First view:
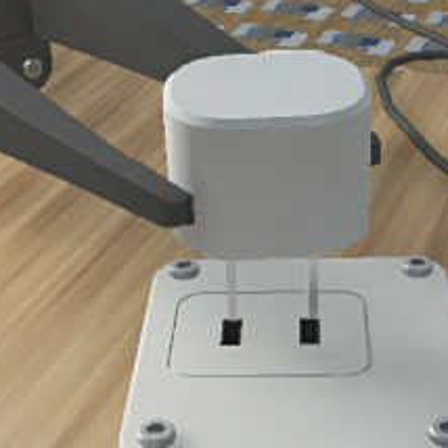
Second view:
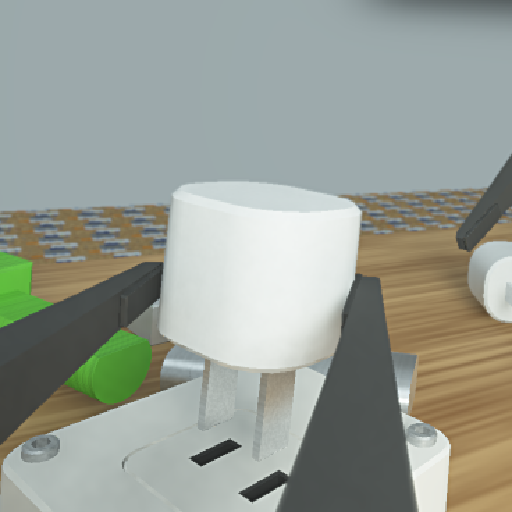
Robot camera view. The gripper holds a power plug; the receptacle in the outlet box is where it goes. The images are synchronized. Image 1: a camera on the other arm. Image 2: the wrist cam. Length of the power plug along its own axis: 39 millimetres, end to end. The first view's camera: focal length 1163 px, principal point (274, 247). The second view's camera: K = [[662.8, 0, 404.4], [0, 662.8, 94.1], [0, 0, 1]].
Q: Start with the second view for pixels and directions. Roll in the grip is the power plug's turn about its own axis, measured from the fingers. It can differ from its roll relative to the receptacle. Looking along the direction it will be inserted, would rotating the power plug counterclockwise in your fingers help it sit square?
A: Yes
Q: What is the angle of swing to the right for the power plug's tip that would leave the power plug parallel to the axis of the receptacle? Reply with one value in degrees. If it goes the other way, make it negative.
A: 2
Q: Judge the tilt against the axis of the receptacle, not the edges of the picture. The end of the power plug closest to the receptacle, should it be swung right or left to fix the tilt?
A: It should be swung right.
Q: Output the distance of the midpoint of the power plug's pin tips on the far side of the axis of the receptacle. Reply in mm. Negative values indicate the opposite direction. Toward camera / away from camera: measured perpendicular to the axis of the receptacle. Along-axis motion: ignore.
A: 0
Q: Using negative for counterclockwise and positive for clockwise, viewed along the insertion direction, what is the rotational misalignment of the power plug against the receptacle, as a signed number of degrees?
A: -4°
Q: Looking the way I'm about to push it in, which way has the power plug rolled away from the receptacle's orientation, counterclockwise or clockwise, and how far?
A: Counterclockwise, 4°.
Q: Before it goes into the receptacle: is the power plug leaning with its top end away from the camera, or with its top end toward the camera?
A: away
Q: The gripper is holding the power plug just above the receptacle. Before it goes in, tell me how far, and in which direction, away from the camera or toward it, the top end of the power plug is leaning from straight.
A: 2 degrees, away from the camera
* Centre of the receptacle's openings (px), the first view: (270, 331)
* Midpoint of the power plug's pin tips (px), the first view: (272, 308)
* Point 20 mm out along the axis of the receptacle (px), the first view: (267, 222)
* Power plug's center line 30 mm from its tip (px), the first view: (268, 141)
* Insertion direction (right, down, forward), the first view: [0.02, 0.88, 0.48]
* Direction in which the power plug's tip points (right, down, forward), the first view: [0.02, 0.85, 0.53]
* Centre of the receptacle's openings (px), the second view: (240, 468)
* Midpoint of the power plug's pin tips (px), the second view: (241, 438)
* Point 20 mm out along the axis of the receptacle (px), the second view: (248, 345)
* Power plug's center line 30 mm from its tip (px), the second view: (262, 252)
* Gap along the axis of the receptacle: 5 mm
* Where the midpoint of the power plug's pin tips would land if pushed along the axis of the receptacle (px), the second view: (239, 466)
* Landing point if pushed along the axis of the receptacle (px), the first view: (273, 332)
